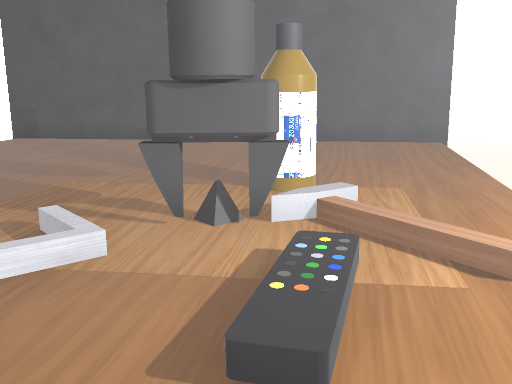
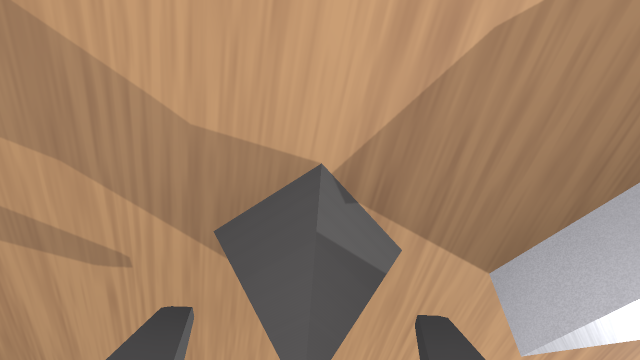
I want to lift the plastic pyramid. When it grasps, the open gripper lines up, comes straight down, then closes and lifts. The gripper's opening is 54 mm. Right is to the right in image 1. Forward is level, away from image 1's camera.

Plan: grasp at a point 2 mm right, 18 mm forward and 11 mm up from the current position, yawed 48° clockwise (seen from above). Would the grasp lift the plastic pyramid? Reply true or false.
true
